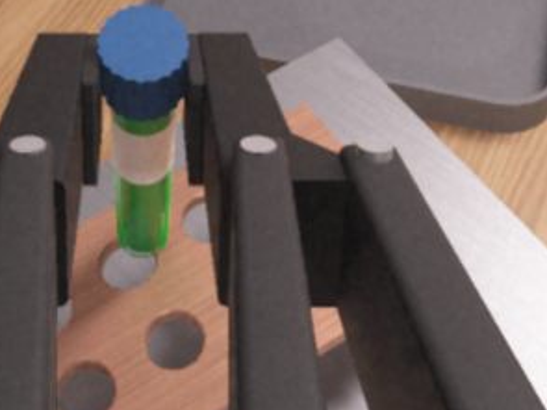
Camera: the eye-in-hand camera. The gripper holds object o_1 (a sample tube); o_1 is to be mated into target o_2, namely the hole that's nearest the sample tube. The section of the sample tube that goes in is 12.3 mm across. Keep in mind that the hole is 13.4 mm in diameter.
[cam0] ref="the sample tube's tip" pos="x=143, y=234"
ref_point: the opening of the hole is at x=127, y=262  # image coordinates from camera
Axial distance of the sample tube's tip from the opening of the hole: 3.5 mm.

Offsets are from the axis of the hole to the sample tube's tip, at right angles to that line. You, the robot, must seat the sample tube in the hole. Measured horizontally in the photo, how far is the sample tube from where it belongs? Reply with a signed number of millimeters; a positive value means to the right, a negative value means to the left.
+5.4 mm

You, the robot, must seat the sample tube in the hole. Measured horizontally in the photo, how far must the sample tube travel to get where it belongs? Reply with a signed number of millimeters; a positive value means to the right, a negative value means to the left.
-5.4 mm

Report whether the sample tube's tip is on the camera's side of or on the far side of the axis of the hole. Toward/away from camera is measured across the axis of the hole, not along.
Far side

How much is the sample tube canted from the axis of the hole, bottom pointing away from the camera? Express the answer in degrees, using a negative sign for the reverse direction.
11.1

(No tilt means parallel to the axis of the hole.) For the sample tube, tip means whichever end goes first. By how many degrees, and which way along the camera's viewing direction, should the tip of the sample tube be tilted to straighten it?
11.1° toward the camera
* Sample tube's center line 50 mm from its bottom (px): x=143, y=139
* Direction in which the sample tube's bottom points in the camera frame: [0.00, 0.57, 0.82]
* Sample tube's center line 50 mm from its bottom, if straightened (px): x=108, y=106
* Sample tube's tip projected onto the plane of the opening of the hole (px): x=145, y=241
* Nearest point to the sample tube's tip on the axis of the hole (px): x=125, y=254
